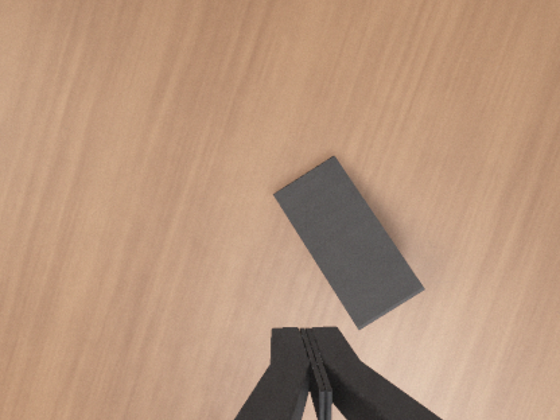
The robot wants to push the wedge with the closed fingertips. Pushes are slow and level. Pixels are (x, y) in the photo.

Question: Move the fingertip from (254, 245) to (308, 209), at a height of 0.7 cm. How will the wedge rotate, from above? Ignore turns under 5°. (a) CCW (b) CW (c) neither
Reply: b
